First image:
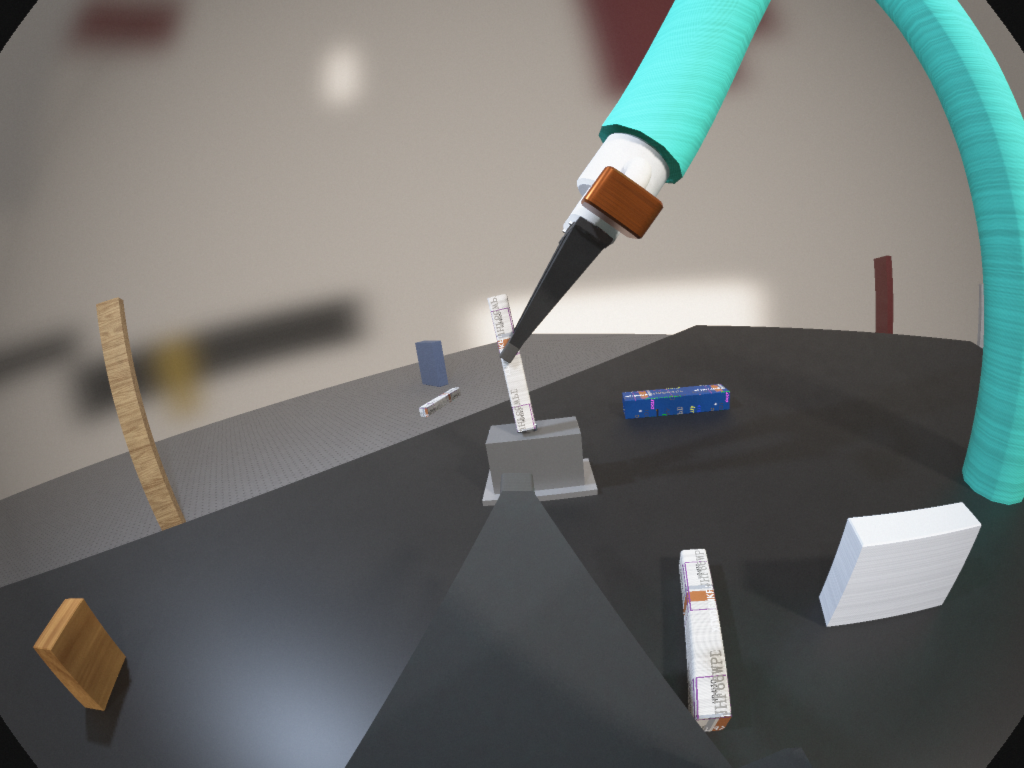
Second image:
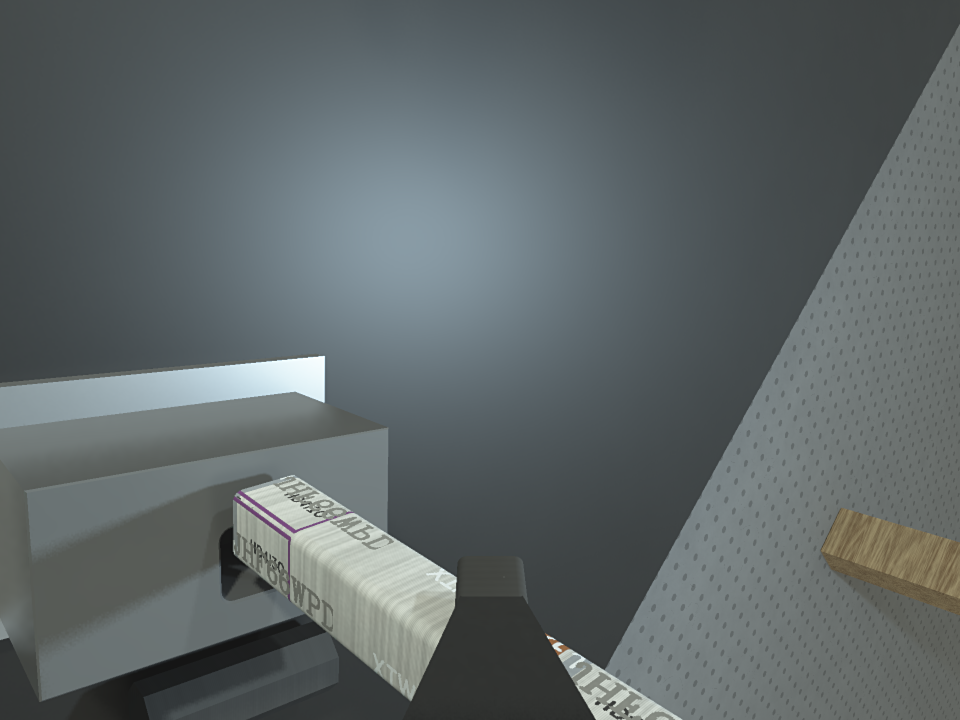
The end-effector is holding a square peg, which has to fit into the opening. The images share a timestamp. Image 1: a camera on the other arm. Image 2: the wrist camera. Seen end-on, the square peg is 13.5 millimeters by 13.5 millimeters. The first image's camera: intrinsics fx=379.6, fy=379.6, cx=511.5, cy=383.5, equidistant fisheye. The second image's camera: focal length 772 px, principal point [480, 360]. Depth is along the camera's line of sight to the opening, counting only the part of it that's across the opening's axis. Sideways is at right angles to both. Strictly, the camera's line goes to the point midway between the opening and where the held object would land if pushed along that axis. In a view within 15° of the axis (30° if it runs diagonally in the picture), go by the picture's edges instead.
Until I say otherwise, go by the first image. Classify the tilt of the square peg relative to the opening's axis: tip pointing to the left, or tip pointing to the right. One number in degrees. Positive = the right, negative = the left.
4.8
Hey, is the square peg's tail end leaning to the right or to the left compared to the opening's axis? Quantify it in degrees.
Left, 4.8°
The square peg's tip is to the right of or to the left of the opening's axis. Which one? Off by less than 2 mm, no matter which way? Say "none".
none
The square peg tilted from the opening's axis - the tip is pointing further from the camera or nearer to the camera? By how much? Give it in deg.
Nearer, 6.6°
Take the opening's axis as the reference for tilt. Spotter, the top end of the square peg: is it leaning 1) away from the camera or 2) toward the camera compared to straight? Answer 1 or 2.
1
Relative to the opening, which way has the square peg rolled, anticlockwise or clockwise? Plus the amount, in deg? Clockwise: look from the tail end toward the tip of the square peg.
Anticlockwise, 2.4°
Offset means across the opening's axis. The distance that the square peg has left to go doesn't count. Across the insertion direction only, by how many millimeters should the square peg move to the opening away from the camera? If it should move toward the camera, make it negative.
+9.9 mm
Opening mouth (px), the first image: [527, 428]
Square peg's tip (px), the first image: [526, 427]
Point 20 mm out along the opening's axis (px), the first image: [524, 403]
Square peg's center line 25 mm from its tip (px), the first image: [519, 394]
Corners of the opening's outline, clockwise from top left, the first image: [518, 426], [536, 423], [537, 430], [517, 432]
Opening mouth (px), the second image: [258, 558]
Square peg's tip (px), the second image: [267, 515]
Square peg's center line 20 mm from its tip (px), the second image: [330, 561]
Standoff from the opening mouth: 4.2 mm
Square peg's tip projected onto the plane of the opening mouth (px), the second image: [257, 509]
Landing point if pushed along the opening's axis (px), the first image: [527, 433]
